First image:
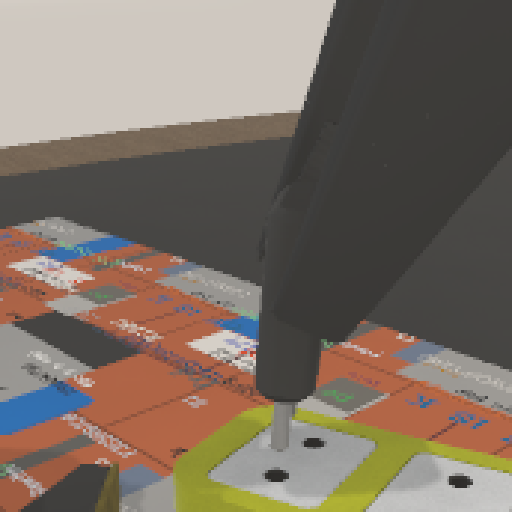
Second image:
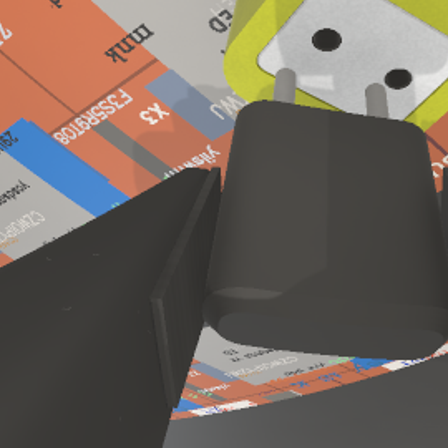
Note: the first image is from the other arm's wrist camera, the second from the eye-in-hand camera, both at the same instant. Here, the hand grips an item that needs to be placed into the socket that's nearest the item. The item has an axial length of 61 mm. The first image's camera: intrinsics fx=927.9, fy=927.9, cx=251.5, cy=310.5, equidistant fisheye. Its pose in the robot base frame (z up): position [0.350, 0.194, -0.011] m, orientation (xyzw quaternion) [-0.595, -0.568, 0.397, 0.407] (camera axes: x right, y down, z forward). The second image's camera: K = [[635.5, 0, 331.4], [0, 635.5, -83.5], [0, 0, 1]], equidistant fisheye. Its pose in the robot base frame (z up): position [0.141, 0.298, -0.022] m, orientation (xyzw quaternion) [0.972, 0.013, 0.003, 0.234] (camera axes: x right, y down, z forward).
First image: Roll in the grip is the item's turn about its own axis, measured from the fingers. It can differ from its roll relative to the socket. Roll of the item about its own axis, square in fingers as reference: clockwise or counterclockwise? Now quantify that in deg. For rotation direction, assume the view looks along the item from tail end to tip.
Clockwise, 12°

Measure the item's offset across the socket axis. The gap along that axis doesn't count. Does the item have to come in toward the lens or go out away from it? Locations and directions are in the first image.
in

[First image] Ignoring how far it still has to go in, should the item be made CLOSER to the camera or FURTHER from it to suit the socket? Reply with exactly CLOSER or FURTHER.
CLOSER

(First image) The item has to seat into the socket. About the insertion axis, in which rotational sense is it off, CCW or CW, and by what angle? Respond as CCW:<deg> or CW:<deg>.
CCW:23

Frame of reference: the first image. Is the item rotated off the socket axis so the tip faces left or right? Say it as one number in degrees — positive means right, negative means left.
-5

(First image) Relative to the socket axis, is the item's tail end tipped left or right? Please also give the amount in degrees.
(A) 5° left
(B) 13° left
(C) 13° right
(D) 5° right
D

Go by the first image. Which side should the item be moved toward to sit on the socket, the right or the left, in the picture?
right

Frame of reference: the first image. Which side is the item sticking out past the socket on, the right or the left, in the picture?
left

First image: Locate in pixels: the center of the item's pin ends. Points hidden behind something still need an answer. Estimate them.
[283, 430]

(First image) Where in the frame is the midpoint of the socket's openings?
[295, 458]

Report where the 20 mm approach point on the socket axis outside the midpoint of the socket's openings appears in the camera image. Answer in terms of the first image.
[296, 386]

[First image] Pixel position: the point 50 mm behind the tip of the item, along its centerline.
[301, 240]

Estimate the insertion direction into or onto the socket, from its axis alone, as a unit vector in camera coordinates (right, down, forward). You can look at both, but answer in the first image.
[0.01, 0.94, 0.35]

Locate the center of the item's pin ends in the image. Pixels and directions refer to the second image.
[331, 82]

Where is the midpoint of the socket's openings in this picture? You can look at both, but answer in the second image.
[363, 60]

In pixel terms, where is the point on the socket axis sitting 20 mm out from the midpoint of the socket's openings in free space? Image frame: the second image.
[367, 127]

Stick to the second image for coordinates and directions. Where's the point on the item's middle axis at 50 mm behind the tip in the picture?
[331, 280]

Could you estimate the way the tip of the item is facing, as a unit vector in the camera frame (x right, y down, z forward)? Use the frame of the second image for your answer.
[0.00, -0.38, 0.93]

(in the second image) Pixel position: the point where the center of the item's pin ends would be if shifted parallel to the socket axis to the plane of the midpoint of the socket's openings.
[331, 69]

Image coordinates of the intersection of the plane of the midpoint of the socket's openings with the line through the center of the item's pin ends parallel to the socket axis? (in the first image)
[282, 446]

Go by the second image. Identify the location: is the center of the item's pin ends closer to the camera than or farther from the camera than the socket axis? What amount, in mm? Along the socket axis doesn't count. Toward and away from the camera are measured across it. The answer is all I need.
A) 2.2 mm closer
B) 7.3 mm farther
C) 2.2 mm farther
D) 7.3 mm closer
C

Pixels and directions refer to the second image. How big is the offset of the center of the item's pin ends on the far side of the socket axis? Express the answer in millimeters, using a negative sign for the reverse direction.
2.2

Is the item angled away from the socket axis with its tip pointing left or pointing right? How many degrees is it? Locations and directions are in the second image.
0°
